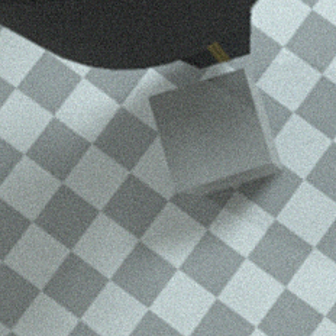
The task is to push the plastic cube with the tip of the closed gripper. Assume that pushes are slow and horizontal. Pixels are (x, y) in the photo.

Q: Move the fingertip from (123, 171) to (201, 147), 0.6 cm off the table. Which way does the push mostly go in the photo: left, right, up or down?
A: right

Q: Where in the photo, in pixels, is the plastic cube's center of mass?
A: (221, 136)

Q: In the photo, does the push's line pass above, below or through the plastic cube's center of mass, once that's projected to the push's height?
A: Through it

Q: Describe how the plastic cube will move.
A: It slides along with almost no turn.
